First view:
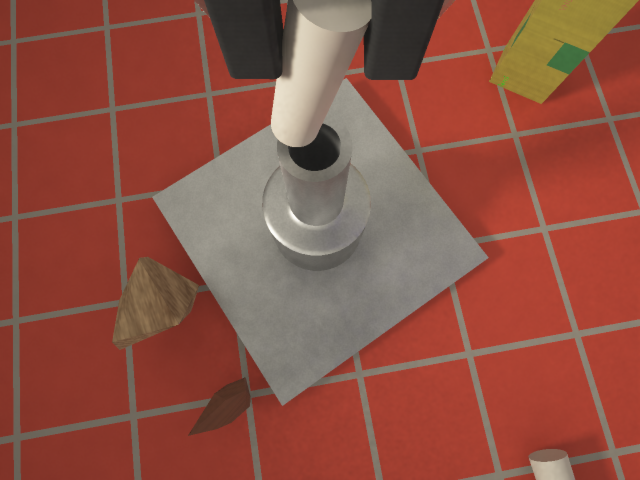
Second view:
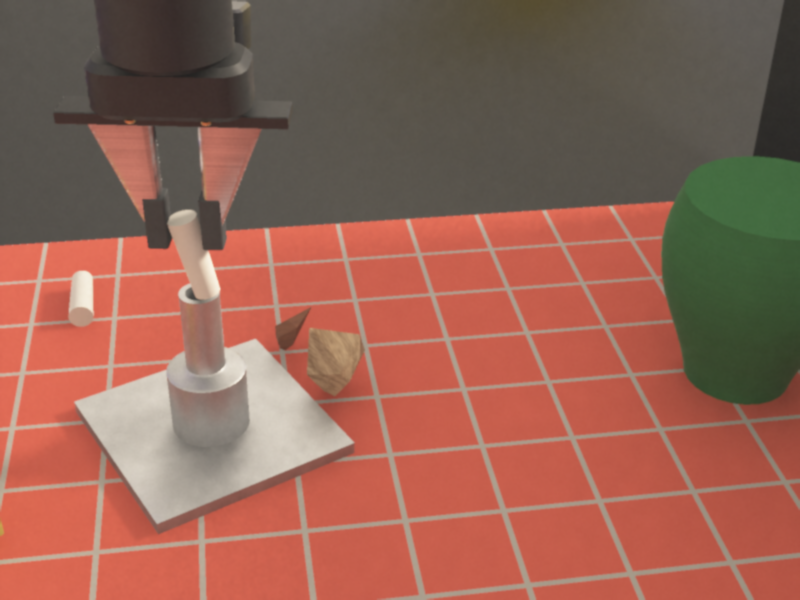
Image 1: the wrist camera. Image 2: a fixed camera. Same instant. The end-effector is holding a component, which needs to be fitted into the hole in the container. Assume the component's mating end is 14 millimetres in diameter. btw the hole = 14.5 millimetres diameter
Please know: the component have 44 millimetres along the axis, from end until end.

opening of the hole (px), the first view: [314, 146]
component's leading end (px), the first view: [294, 125]

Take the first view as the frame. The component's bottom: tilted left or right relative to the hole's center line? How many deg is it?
12 degrees left

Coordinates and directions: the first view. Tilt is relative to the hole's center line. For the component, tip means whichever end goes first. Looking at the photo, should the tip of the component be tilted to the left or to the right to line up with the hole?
To the right.
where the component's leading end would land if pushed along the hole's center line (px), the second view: [208, 297]
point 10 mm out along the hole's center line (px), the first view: [314, 128]
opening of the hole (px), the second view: [199, 292]
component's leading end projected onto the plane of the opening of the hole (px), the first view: [295, 131]
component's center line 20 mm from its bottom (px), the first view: [308, 79]

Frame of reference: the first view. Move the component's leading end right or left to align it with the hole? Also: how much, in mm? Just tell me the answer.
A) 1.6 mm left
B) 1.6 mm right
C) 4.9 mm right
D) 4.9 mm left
C
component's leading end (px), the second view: [207, 292]

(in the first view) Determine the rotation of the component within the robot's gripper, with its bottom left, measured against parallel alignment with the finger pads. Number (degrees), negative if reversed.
12
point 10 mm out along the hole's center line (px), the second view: [197, 276]

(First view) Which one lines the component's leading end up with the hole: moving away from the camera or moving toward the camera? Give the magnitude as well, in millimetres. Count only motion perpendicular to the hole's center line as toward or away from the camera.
4.9 mm toward

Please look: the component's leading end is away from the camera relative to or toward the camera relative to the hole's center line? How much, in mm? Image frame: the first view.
4.9 mm away
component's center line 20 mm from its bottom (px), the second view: [195, 259]
